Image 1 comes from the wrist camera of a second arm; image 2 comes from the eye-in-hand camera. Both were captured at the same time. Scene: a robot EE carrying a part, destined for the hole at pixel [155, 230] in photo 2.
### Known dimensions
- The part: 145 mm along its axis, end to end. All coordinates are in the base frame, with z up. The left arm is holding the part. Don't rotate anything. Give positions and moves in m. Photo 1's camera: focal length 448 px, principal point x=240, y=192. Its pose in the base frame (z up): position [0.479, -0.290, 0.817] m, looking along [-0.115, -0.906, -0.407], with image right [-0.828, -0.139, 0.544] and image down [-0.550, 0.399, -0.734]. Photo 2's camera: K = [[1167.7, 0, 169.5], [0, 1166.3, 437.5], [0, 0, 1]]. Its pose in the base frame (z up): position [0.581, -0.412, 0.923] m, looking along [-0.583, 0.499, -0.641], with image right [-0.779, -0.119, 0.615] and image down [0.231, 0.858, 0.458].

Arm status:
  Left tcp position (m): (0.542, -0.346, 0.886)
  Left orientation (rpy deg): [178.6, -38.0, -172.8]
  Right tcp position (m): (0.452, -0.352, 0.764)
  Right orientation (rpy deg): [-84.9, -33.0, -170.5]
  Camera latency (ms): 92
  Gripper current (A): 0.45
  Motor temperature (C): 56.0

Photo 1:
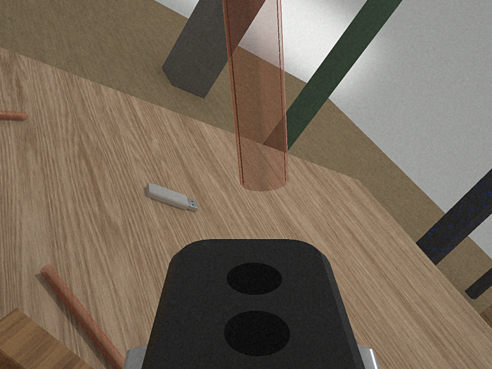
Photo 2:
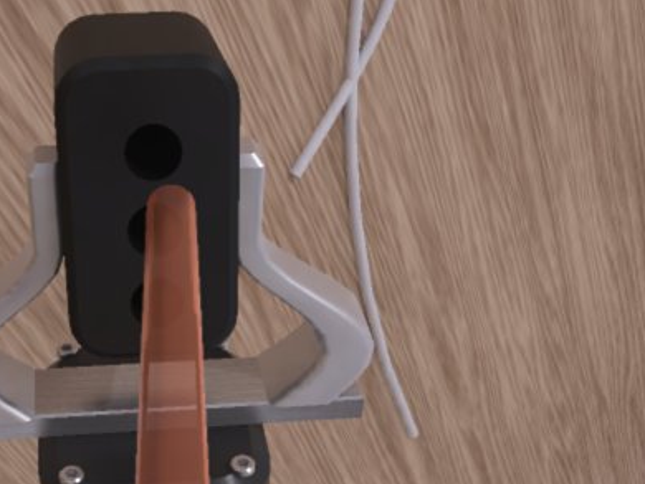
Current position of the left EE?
(0.542, -0.346, 0.886)
